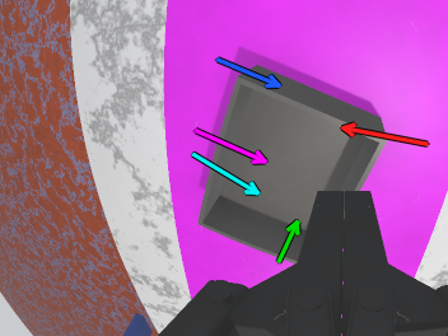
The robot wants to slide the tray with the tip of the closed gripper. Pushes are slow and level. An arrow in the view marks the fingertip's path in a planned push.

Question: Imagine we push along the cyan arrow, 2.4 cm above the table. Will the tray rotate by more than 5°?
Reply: Yes

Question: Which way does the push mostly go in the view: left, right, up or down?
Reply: right
